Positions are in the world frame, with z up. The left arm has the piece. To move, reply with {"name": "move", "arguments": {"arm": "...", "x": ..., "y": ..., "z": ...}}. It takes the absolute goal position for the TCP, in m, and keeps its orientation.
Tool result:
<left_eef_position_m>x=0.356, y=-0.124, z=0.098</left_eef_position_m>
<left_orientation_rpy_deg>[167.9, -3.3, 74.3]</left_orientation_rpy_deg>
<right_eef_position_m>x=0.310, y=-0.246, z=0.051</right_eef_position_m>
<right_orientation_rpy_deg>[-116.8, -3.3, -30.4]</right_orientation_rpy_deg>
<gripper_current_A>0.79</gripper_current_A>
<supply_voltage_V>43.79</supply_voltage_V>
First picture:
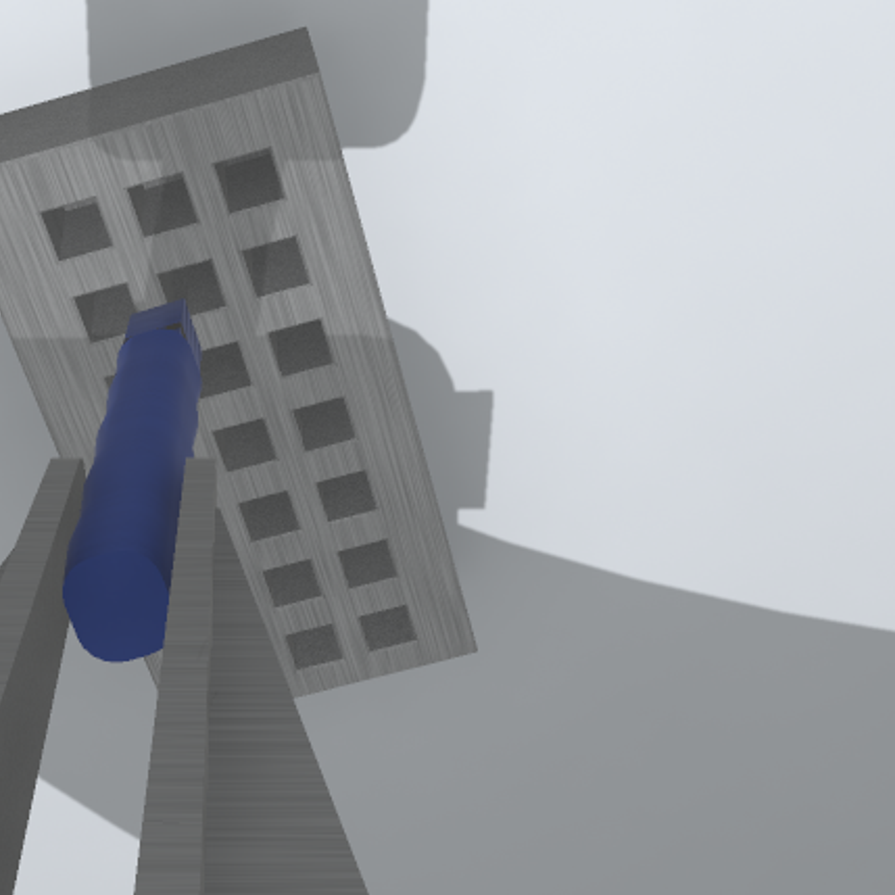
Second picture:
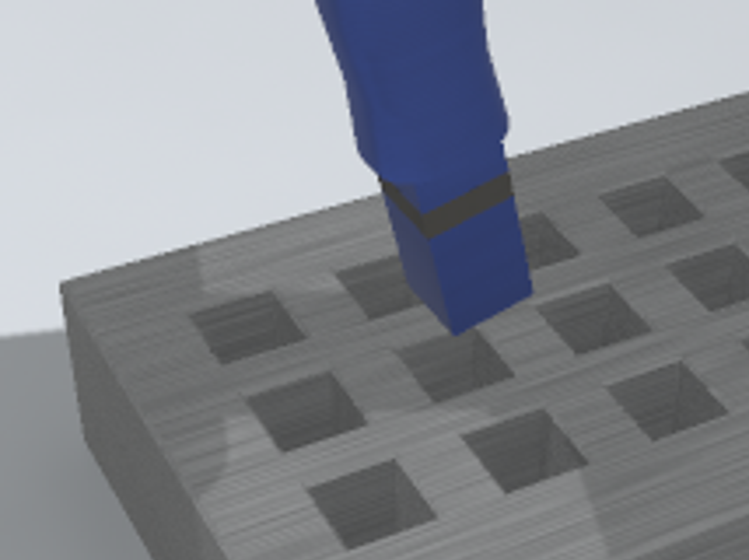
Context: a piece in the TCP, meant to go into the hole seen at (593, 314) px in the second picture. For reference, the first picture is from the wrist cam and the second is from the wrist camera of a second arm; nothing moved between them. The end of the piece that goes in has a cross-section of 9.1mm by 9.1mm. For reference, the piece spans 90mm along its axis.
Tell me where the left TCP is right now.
x=0.356, y=-0.124, z=0.098
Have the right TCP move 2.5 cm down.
{"name": "move", "arguments": {"arm": "right", "x": 0.310, "y": -0.246, "z": 0.026}}
